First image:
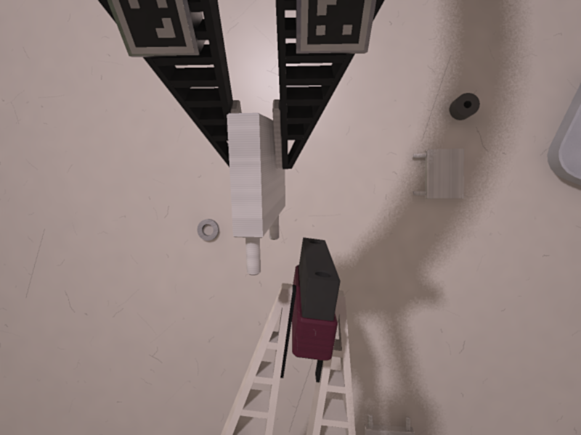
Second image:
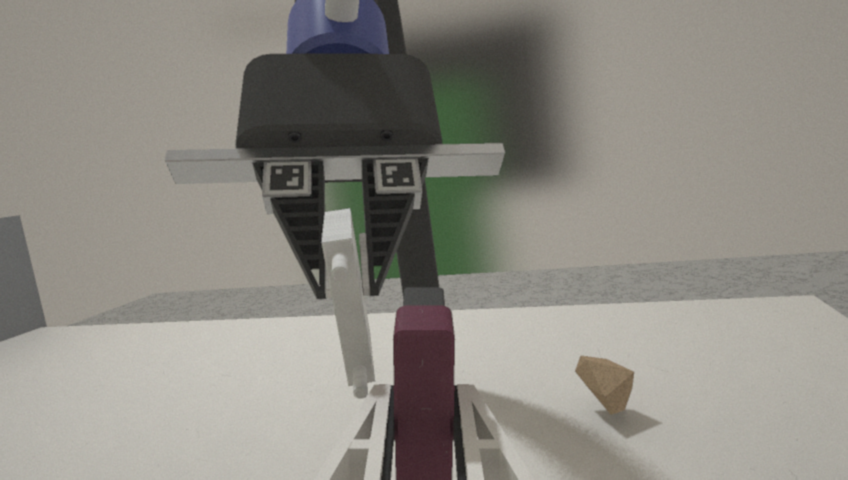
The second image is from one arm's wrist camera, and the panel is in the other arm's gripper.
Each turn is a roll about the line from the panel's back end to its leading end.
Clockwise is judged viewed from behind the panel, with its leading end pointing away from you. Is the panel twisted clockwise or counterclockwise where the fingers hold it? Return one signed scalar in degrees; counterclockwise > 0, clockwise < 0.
-6
